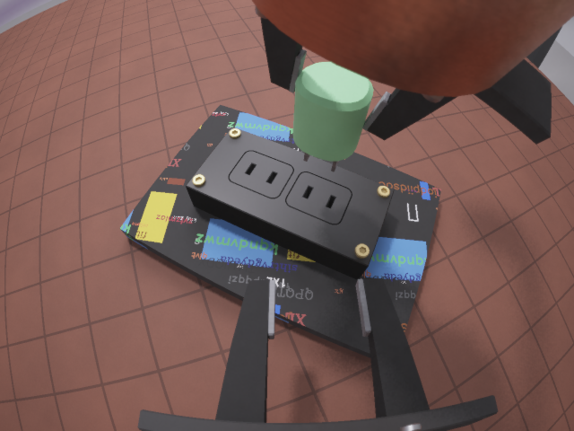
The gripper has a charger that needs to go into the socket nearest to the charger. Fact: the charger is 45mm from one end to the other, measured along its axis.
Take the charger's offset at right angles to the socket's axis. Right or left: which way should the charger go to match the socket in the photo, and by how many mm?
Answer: Right, 2.7 mm
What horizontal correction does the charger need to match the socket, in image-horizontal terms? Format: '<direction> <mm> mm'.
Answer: right 2.7 mm
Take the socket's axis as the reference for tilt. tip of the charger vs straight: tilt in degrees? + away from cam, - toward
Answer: +3°
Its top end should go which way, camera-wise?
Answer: Away from the camera.
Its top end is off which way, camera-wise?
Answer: Toward the camera.
